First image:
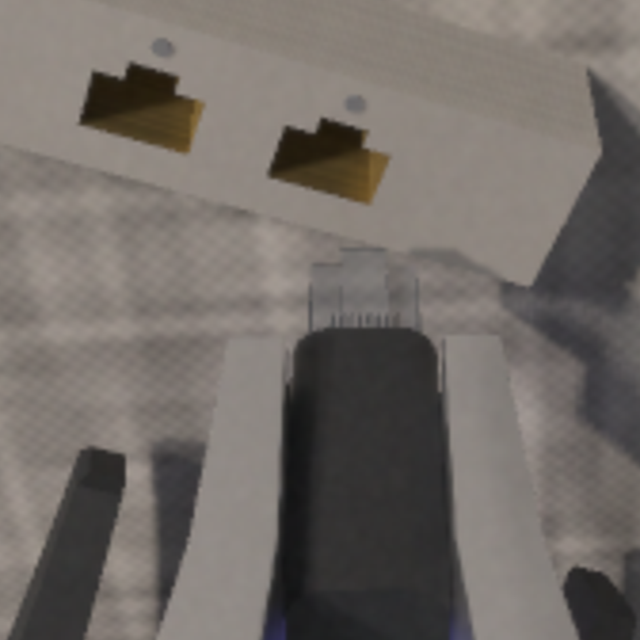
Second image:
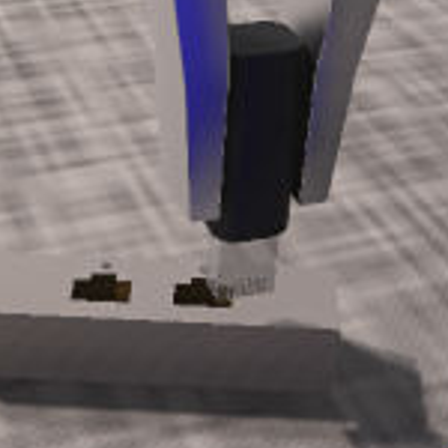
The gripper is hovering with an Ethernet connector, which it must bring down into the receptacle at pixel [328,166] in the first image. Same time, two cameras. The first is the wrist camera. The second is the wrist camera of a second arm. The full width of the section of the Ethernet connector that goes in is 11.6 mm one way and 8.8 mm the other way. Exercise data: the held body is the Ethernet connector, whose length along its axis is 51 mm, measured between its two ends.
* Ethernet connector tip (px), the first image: [364, 288]
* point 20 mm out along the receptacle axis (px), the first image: [326, 282]
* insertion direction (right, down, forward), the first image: [-0.02, -0.70, 0.71]
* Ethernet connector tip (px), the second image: [239, 287]
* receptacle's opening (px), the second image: [203, 295]
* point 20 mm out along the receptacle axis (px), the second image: [208, 215]
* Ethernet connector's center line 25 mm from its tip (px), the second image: [247, 174]
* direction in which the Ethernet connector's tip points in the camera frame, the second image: [-0.02, 0.80, 0.60]
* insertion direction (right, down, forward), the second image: [-0.03, 0.77, 0.63]
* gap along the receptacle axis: 0.0090 m
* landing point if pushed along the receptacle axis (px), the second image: [236, 322]
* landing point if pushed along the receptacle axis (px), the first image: [363, 238]
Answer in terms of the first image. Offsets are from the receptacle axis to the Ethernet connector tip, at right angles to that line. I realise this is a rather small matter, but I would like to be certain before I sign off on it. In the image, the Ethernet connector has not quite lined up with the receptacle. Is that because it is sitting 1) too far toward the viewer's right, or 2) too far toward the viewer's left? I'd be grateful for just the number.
1
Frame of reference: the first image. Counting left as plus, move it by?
3.9 mm
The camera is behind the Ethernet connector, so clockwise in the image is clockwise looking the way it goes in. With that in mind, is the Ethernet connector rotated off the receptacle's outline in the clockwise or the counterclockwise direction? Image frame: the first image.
It's rotated off in the counterclockwise direction.
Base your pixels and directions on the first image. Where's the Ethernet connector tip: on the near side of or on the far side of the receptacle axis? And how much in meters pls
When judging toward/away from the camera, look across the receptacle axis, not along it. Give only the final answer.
0.0098 m to the far side
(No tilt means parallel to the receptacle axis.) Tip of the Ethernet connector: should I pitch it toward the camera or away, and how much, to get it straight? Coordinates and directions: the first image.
Toward, 3°
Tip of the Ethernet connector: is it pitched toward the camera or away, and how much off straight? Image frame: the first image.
Away, 3°
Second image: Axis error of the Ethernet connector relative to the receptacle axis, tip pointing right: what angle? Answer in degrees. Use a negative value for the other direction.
1
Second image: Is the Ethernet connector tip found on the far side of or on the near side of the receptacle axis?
near side
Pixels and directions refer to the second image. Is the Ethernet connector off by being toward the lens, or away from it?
Toward the lens, 7.8 mm.
